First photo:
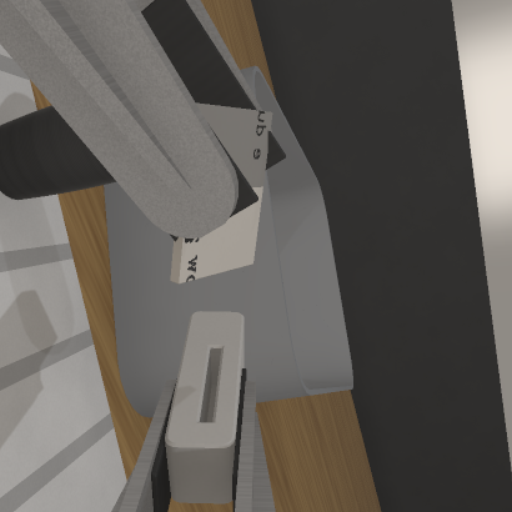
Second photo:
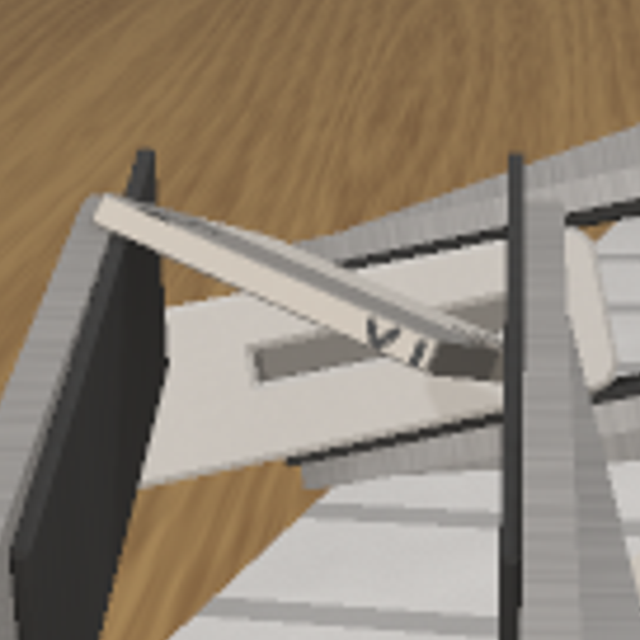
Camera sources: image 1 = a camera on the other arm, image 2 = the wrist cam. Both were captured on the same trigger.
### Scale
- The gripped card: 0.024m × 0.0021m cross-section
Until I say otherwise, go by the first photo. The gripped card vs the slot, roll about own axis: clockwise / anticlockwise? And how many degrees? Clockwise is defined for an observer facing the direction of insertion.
clockwise, 34°
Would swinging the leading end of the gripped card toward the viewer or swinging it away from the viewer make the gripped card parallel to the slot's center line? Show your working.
If it were straight, the gripped card would be seen about 58° from end-on
It's seen about 73° from end-on
Its tail end leans 73 - 58 = 15° away from the viewer, so its leading end points toward the viewer
Answer: away
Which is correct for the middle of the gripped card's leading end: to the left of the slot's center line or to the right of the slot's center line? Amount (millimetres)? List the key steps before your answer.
Leading end at (215, 272), slot at (211, 380)
Gap along the axis ≈ 30.2 mm
Pushed straight in, it lands at (219, 384)
Its miss has a component of 7.7 px to the right
Scale that way ≈ 4.37 px/mm
Offset = 7.7 / 4.37 = 1.8 mm
Answer: right, 1.8 mm
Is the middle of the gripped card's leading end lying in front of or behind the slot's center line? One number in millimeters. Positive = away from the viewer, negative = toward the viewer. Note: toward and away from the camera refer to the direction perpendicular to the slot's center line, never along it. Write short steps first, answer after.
Leading end at (215, 272), slot at (211, 380)
Gap along the axis ≈ 30.2 mm
Pushed straight in, it lands at (219, 384)
Its miss has a component of 4.6 px toward the viewer
Scale that way ≈ 3.0 px/mm
Offset = 4.6 / 3.0 = 1.5 mm
Answer: -1.5
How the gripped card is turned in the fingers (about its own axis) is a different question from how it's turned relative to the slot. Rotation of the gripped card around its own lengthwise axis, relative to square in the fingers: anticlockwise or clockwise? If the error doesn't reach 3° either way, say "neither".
clockwise
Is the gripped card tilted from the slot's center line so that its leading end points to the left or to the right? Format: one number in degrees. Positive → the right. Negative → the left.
-8
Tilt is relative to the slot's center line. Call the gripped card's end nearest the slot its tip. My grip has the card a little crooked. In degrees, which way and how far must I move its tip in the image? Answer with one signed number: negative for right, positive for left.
-8°
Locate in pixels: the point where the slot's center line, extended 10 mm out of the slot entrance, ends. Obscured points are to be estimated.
(209, 346)
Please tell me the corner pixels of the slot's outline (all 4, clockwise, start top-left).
(210, 346), (221, 346), (212, 420), (199, 420)
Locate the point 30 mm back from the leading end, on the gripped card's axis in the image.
(231, 118)
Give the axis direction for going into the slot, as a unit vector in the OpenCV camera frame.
[-0.01, 0.85, 0.53]
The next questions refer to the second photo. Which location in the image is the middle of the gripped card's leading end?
(406, 311)
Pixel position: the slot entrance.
(393, 338)
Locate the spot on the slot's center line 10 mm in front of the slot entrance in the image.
(393, 339)
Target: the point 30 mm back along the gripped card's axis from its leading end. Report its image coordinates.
(270, 282)
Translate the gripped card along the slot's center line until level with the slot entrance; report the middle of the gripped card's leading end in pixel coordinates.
(404, 313)
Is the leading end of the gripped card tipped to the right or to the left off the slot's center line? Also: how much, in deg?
right, 17°
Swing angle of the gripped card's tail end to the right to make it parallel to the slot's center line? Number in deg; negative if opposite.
+17
